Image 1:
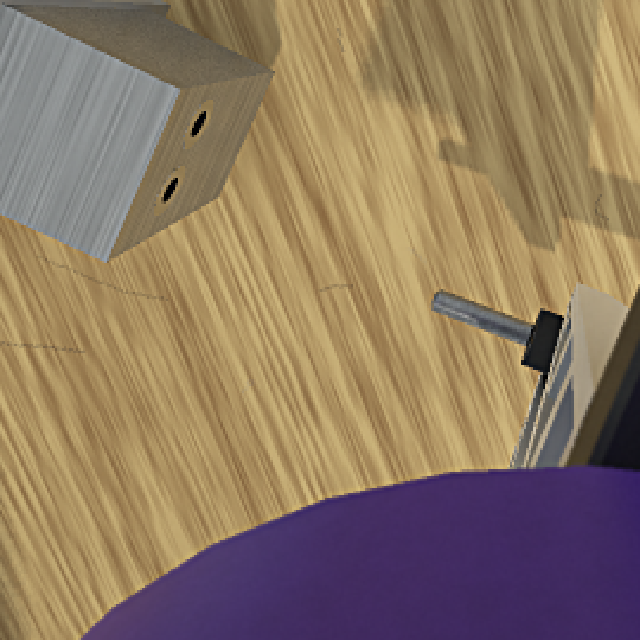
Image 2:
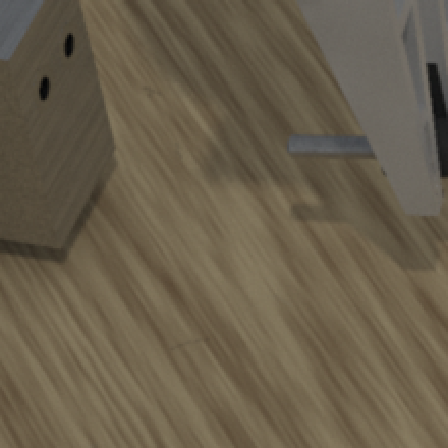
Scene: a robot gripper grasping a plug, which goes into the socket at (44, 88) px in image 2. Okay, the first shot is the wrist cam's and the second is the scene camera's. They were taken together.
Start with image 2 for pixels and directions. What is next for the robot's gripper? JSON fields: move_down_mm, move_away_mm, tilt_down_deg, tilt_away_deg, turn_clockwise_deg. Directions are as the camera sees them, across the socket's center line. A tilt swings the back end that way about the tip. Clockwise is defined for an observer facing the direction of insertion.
{"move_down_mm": -3.3, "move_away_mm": -3.9, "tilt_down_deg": 7, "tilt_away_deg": -1, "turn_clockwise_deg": 0}
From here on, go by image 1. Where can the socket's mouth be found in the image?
[169, 190]
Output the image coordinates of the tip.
[433, 298]
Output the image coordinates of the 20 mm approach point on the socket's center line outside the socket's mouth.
[285, 244]
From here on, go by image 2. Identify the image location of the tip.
[289, 146]
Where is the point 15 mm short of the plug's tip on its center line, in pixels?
[370, 147]
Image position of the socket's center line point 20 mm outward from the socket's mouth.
[147, 104]
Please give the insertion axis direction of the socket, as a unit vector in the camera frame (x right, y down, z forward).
[-0.96, -0.19, 0.22]
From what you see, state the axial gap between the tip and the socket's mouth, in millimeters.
45.8
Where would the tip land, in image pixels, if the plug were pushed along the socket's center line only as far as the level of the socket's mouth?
[50, 108]
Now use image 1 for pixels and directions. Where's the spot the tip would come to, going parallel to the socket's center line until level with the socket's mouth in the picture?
[183, 181]
